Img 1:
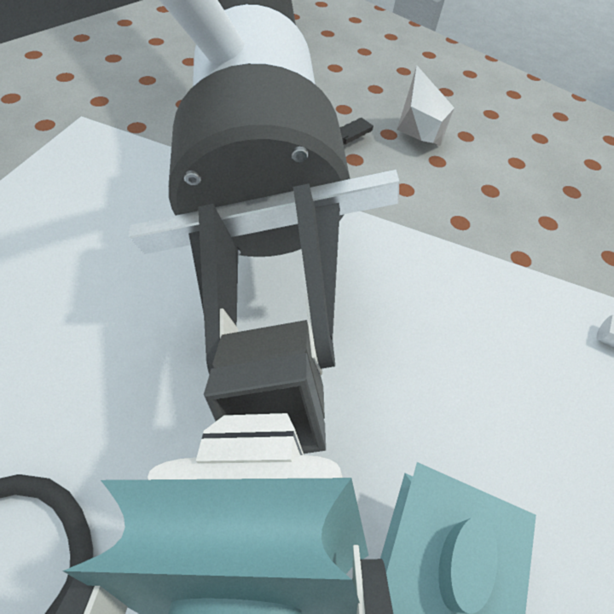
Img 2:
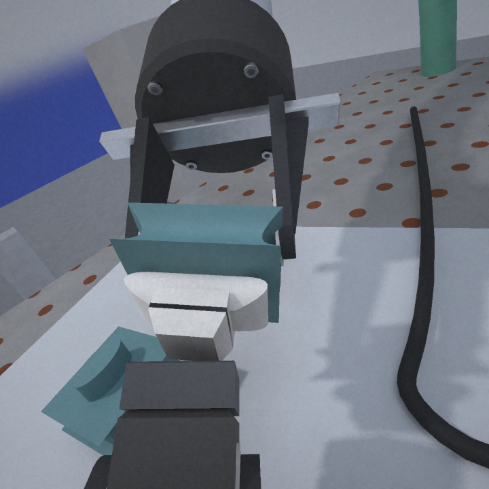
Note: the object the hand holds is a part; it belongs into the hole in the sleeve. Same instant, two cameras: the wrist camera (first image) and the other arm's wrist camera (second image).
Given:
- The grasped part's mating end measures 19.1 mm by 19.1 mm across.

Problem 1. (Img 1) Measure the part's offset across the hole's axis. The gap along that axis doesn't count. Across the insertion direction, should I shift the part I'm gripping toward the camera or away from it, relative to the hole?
I should shift it away from the camera.
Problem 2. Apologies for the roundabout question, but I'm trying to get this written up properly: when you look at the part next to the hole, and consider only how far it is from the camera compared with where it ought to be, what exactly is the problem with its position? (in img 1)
It's too close to the camera
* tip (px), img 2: (188, 349)
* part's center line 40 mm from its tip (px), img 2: (215, 234)
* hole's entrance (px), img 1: (267, 425)
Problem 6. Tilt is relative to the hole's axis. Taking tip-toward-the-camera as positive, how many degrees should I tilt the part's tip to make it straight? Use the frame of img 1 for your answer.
-13 degrees
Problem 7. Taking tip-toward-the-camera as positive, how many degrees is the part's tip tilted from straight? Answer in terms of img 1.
13 degrees
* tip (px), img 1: (262, 431)
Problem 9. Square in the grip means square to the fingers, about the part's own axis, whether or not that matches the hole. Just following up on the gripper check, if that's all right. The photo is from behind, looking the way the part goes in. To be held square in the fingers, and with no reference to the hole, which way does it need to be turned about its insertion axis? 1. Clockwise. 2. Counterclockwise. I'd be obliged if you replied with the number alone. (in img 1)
1
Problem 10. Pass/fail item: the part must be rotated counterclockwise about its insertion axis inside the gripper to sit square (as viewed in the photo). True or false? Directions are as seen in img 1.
False
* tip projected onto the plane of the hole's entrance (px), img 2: (187, 368)
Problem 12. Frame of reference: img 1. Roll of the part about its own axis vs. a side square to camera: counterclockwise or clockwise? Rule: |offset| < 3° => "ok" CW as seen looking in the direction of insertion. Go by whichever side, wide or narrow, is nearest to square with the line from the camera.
counterclockwise
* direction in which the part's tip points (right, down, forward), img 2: [-0.11, 0.74, -0.66]
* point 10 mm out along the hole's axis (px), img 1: (263, 459)
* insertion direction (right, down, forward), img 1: [0.00, -0.52, 0.86]
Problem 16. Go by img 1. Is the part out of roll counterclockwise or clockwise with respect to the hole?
clockwise
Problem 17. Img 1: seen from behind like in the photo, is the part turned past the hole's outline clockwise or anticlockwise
clockwise
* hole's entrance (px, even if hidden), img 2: (189, 370)
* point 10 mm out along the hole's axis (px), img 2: (192, 331)
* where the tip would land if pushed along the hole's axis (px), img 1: (264, 416)
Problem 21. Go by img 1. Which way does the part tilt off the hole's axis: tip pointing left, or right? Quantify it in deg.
right, 2°
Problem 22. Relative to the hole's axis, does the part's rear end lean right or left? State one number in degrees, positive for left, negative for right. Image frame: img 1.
2
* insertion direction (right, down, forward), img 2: [0.01, 0.87, -0.50]
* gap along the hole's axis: 4.7 mm
